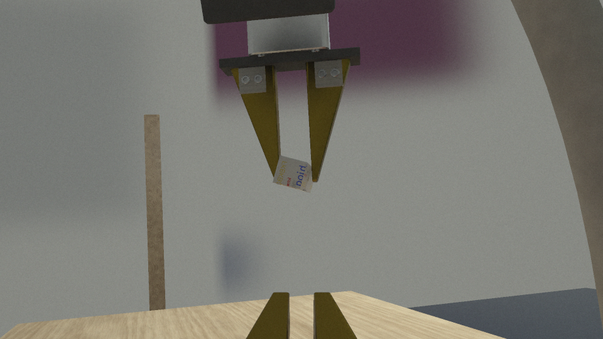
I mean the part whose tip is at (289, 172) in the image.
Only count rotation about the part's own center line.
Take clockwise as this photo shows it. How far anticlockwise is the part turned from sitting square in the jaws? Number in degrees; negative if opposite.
-18
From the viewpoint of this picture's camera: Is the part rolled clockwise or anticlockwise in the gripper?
Clockwise
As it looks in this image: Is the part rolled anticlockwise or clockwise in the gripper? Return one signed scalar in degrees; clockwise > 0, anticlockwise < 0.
18
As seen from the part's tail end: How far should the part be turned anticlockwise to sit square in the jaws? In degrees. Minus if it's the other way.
-18
